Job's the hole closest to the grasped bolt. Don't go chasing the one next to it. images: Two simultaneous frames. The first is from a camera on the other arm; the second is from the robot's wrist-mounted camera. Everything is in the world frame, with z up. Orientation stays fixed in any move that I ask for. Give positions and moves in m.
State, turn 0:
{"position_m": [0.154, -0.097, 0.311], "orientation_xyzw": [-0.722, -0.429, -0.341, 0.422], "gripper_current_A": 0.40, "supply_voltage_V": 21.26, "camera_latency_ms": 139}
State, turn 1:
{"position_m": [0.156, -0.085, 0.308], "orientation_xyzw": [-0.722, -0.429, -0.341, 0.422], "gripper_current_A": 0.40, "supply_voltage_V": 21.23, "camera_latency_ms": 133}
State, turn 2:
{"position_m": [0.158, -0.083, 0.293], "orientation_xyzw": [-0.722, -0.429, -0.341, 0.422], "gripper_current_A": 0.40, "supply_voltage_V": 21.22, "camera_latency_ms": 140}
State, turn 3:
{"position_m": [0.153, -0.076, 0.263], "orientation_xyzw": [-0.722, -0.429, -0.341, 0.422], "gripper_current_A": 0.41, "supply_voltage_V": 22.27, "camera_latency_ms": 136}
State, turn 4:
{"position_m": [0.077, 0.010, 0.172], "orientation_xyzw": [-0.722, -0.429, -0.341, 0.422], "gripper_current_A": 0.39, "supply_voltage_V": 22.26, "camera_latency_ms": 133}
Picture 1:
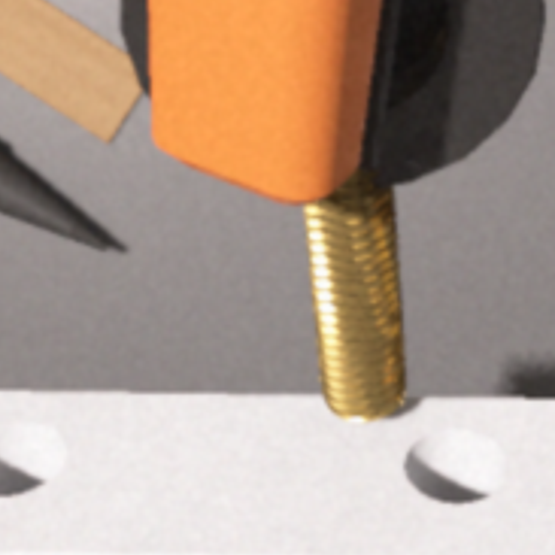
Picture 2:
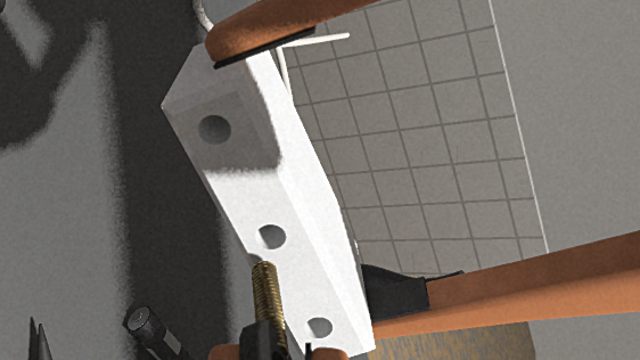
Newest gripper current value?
0.39 A
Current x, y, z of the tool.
[0.077, 0.010, 0.172]
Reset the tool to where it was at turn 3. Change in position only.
[0.076, -0.086, 0.091]
